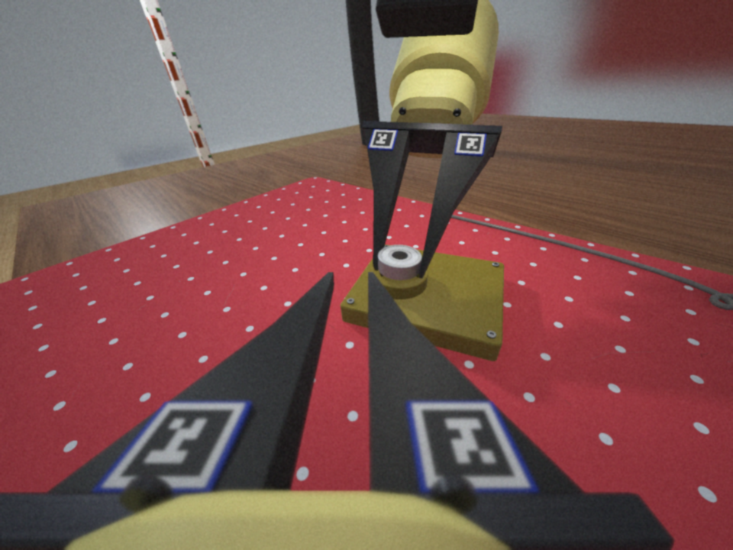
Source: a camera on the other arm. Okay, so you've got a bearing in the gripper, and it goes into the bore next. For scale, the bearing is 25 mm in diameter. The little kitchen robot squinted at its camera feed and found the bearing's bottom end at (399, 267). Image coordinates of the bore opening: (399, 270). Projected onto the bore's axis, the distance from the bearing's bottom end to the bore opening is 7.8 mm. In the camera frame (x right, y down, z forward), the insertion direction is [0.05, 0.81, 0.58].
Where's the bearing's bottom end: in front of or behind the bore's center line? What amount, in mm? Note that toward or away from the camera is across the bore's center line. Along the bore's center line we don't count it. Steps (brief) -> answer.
Bottom at (399, 267), bore at (399, 270)
Gap along the axis ≈ 7.8 mm
Pushed straight in, it lands at (398, 278)
Its miss has a component of 7.3 px toward the viewer
Scale that way ≈ 0.94 px/mm
Offset = 7.3 / 0.94 = 7.8 mm
Answer: 7.8 mm in front
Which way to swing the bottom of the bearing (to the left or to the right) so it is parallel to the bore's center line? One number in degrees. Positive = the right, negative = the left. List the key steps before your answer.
Bottom at (399, 267)
10 mm back along its center line: (400, 253)
If it were straight, that would be at (399, 253)
The difference has a component of 0.7 px to the right
At about 1.76 px/mm, that's 0.7 / 1.76 = 0.4 mm
Its tail end leans asin(0.4 / 10) = 2° that way, so its bottom points to the left
Answer: 2
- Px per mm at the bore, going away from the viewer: 0.9
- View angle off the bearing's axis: 56°
